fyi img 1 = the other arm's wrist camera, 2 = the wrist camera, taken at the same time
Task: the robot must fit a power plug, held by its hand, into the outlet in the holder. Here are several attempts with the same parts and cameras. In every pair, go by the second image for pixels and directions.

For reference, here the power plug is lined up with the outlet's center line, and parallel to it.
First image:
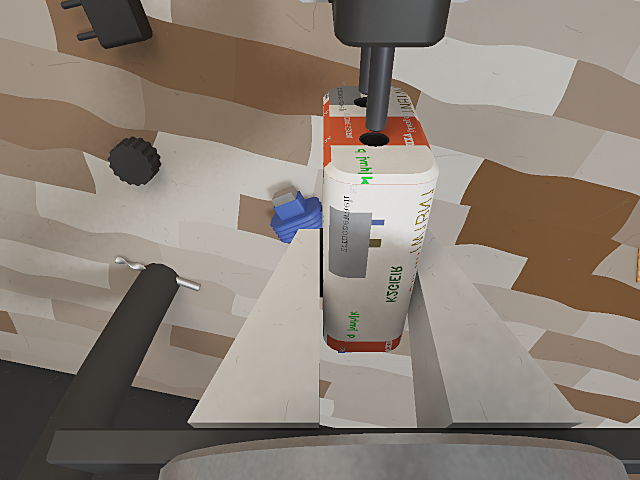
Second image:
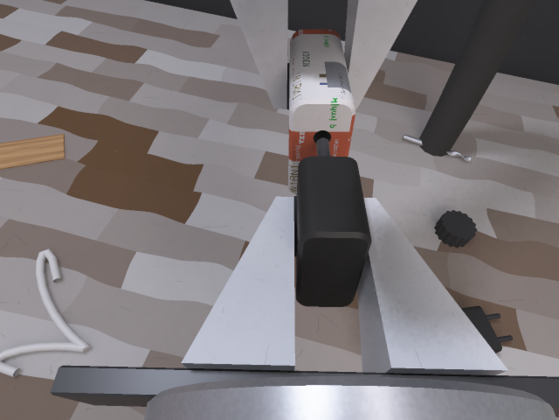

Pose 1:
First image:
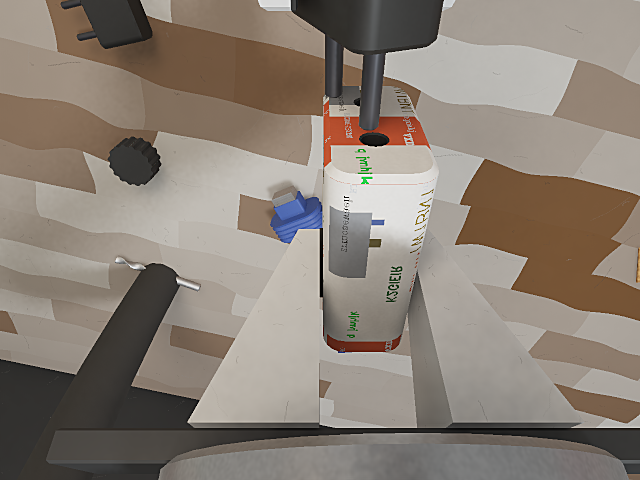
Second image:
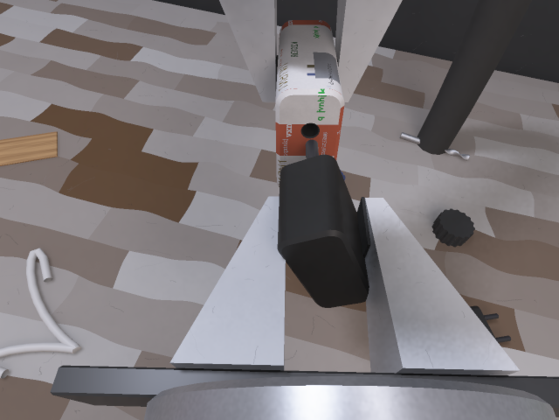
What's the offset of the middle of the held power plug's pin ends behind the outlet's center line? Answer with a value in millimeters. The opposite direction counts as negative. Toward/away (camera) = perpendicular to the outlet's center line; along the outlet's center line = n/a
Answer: 5.1

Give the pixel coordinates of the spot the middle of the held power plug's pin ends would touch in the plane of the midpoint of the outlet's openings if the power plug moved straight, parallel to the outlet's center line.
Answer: x=320, y=162

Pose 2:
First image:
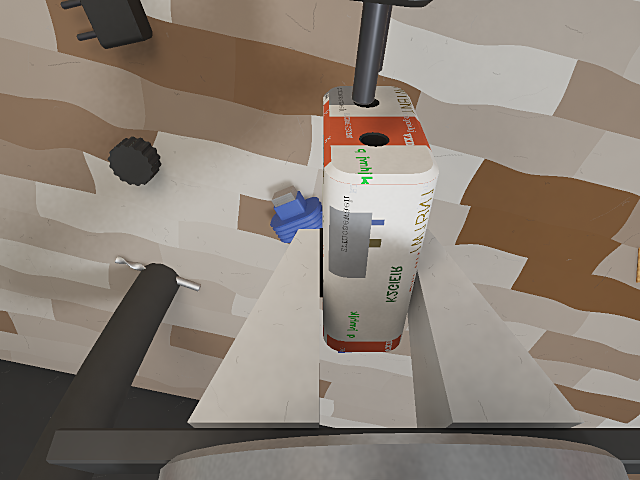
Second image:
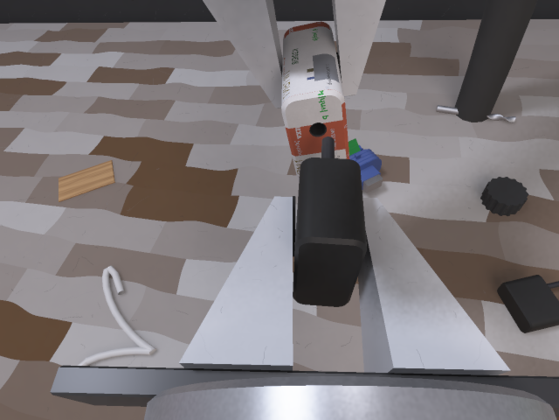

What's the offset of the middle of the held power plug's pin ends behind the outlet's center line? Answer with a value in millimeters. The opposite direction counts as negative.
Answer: -1.7

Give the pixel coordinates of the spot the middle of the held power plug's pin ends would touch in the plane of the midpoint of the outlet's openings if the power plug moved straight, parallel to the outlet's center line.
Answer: x=324, y=145

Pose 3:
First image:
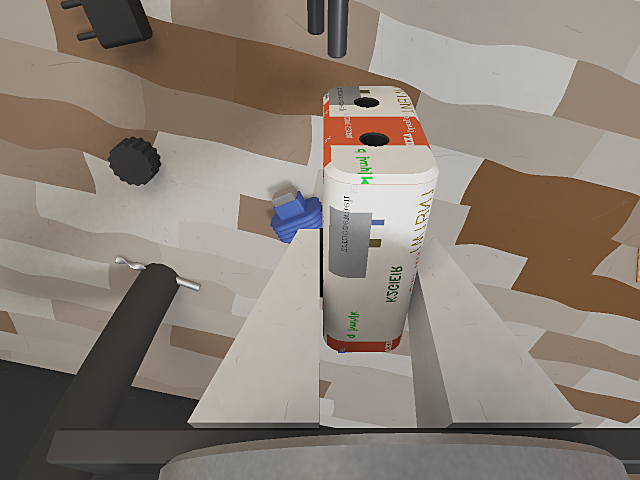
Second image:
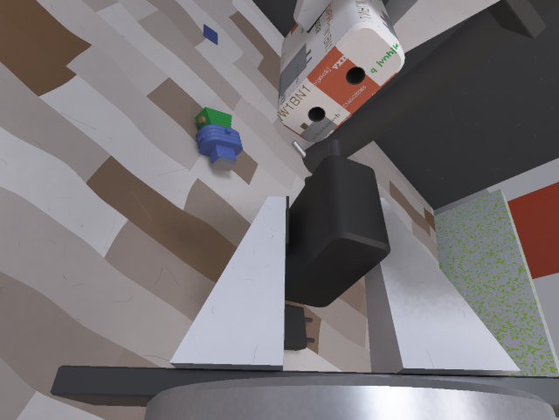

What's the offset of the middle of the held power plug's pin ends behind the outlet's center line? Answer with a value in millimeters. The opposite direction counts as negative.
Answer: 19.8

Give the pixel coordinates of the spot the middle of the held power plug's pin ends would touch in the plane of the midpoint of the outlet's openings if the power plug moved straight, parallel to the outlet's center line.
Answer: x=320, y=143

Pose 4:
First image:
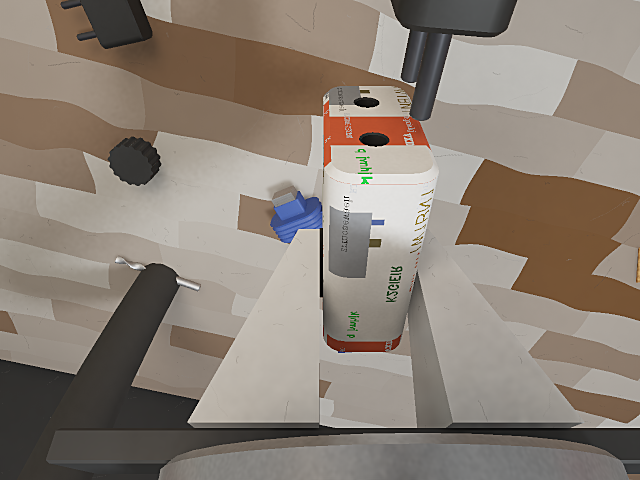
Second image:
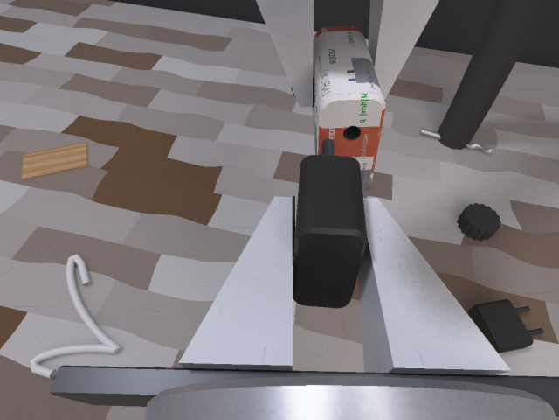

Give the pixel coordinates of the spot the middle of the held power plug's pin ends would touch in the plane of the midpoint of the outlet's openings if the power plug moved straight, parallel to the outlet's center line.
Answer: x=324, y=155
